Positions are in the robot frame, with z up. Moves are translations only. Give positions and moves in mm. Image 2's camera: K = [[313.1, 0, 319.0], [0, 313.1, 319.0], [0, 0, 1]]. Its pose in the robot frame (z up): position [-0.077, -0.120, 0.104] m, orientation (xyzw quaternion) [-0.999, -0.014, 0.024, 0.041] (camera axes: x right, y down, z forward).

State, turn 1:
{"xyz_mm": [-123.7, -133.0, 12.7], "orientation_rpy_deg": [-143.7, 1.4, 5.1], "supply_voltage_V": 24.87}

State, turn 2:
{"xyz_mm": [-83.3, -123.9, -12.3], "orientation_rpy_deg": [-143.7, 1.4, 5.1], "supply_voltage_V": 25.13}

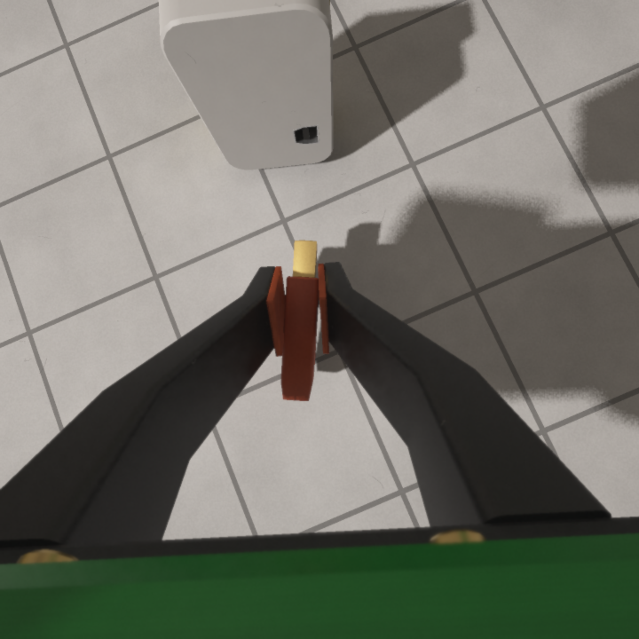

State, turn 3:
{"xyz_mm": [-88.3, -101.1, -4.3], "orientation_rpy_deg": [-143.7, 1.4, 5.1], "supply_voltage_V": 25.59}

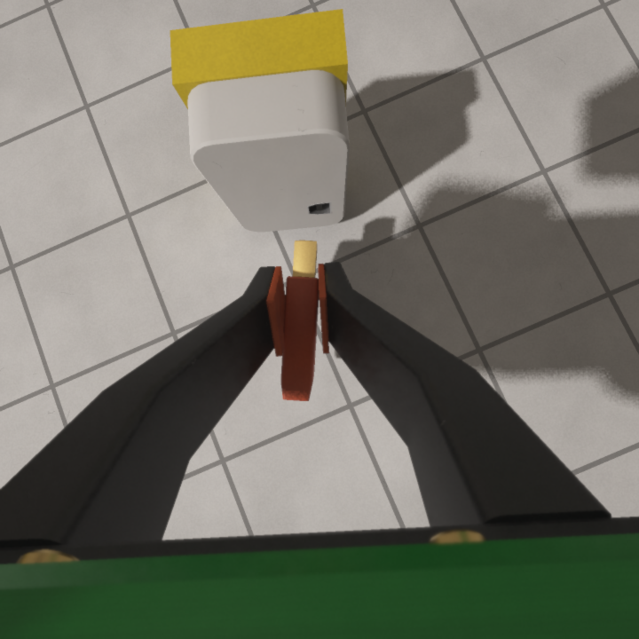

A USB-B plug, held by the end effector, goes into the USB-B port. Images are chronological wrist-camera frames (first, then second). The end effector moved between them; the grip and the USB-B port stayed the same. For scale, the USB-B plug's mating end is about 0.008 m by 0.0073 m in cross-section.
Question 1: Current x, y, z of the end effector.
[-88.3, -101.1, -4.3]
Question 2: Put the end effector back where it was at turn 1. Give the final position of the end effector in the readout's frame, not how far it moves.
[-123.7, -133.0, 12.7]
